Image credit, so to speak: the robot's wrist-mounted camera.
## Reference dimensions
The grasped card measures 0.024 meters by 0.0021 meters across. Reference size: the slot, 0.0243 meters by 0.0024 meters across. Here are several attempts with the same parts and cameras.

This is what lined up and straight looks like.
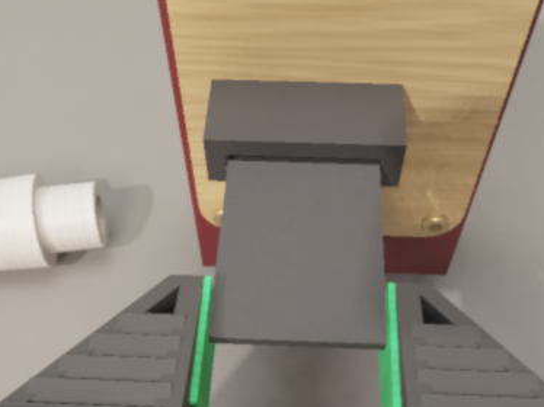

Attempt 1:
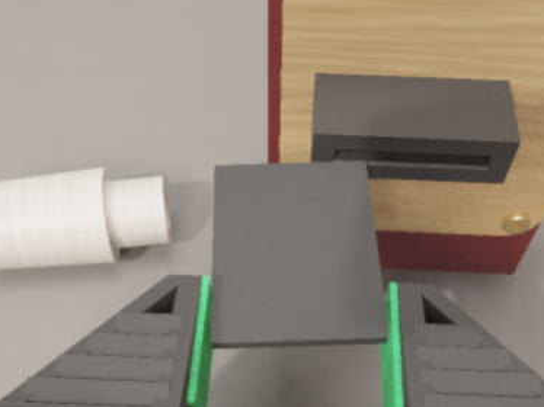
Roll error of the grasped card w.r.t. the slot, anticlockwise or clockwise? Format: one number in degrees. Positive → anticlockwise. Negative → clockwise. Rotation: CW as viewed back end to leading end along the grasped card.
+1
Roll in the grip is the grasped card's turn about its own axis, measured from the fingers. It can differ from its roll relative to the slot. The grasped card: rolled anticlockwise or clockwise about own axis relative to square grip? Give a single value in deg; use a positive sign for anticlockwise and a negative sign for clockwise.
0
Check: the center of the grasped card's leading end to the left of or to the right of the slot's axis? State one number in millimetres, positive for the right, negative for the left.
-19.2
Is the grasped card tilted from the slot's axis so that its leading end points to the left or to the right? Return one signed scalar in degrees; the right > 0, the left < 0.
-5

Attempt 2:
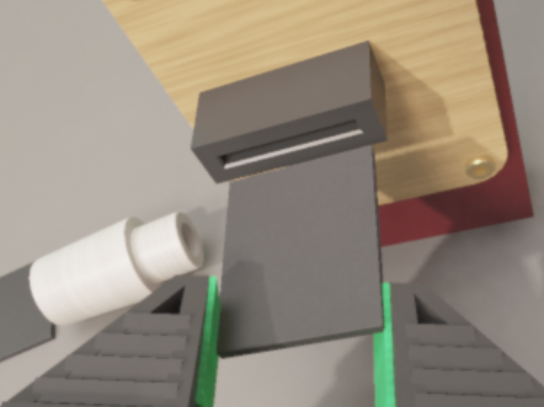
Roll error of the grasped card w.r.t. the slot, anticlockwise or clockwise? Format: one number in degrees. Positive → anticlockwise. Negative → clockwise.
-1
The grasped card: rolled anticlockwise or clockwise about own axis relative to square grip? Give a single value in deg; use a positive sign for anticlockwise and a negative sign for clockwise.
+22
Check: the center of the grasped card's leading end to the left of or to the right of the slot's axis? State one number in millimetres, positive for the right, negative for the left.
+2.2
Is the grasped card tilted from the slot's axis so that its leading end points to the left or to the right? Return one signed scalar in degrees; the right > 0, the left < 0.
-1

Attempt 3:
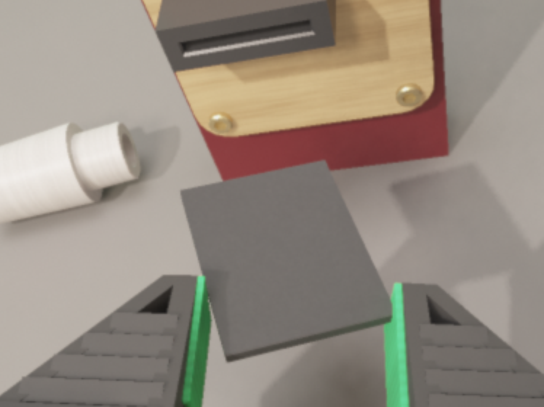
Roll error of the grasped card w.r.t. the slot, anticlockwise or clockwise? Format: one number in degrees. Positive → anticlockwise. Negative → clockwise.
-13
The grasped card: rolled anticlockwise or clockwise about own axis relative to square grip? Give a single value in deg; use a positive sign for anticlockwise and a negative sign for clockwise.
+1
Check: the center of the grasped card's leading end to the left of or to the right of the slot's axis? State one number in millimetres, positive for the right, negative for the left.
+3.7
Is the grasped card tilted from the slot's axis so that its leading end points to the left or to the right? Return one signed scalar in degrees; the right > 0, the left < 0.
-18

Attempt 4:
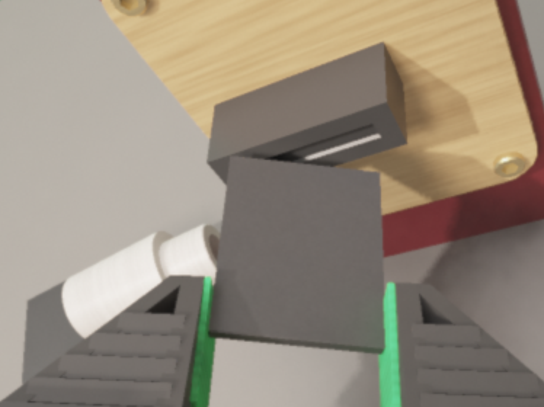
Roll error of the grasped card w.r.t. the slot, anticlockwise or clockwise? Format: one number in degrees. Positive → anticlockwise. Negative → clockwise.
-33
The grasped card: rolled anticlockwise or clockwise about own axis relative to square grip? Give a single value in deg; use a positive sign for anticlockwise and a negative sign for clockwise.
-6
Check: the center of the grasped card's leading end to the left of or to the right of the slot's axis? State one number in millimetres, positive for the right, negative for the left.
+0.1
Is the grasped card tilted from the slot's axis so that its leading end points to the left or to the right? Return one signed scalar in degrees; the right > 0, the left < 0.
0

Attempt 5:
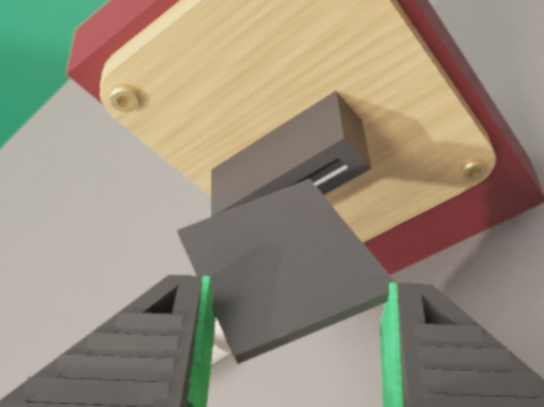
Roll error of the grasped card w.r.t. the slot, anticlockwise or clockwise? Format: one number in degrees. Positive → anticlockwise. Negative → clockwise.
-28
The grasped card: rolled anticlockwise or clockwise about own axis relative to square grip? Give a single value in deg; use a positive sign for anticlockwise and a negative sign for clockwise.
+13
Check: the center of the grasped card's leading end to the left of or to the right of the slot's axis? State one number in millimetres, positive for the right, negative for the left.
-8.0
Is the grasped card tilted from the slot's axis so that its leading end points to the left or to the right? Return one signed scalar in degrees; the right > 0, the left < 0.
-18

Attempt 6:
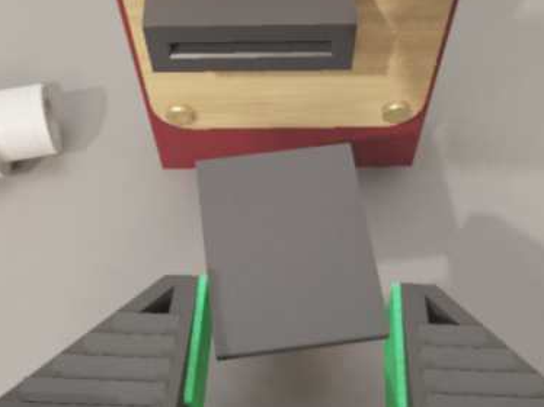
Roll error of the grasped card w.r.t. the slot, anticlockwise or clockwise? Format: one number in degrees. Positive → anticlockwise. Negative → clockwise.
0
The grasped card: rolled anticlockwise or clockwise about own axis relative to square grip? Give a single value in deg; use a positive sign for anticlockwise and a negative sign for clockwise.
0
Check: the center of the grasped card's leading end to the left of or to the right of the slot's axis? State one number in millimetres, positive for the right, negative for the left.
+3.5
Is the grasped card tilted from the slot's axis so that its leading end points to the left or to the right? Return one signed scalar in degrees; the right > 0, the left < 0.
-7

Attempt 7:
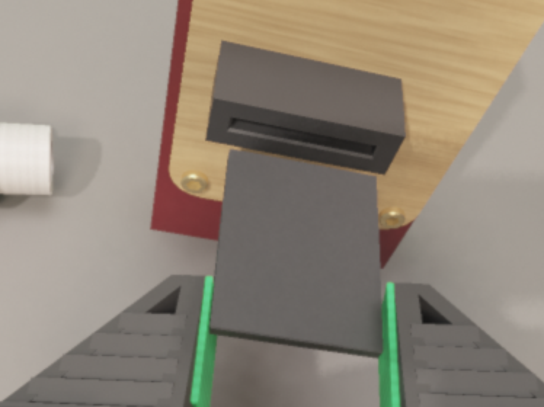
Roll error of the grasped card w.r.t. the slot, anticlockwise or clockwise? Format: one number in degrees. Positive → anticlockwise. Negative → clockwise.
0
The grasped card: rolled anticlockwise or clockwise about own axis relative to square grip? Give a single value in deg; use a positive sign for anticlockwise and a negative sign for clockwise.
-13
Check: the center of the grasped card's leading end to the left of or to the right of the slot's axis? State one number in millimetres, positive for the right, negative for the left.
-0.1
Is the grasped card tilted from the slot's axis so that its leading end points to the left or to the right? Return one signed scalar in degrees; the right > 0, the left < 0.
0
